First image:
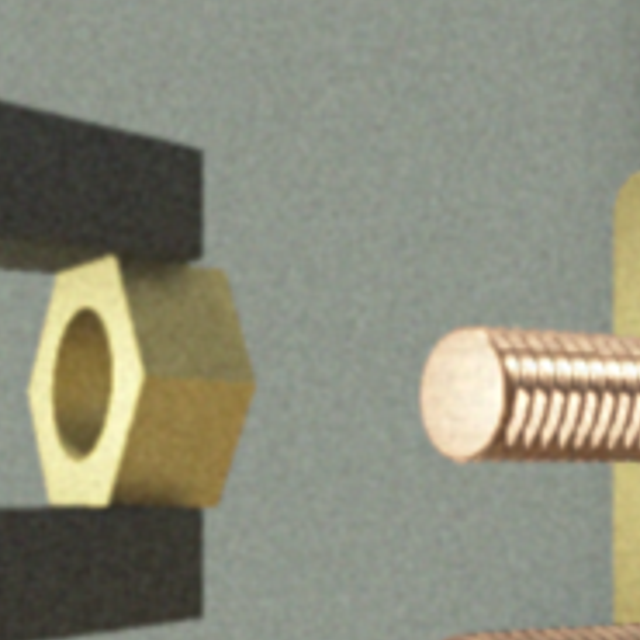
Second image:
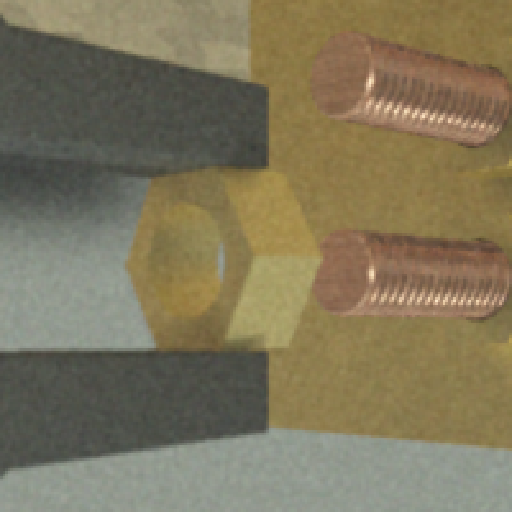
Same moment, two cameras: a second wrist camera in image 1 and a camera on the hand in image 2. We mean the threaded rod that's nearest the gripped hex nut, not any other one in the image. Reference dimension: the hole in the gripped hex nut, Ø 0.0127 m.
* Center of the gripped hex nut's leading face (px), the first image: (191, 392)
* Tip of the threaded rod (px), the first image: (460, 394)
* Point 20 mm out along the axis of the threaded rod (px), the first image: (263, 387)
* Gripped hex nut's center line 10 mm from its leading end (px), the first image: (83, 384)
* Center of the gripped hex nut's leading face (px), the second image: (254, 262)
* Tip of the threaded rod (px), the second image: (339, 272)
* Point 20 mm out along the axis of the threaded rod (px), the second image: (227, 266)
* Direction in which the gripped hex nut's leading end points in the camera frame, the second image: [0.75, -0.04, 0.66]
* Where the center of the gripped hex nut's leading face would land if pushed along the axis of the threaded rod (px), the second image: (382, 269)
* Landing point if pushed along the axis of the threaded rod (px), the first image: (407, 399)

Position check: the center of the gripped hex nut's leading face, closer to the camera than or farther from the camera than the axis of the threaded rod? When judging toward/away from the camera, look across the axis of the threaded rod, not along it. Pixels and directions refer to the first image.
Farther

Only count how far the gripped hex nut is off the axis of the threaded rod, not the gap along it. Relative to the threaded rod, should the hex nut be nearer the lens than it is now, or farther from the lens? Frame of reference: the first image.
Nearer

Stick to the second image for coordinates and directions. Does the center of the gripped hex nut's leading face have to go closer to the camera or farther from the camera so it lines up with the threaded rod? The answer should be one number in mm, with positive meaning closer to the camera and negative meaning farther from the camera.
-7.5
